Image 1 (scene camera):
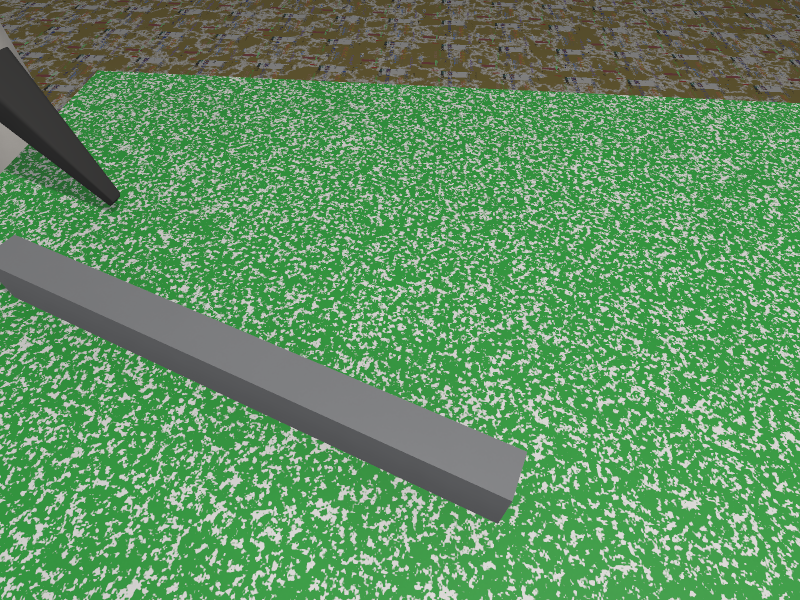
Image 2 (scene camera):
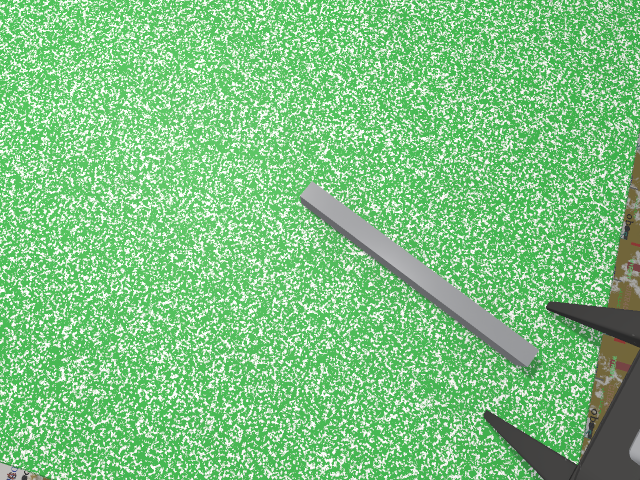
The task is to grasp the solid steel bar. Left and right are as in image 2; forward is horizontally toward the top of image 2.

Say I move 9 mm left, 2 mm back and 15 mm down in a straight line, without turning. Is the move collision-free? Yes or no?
No
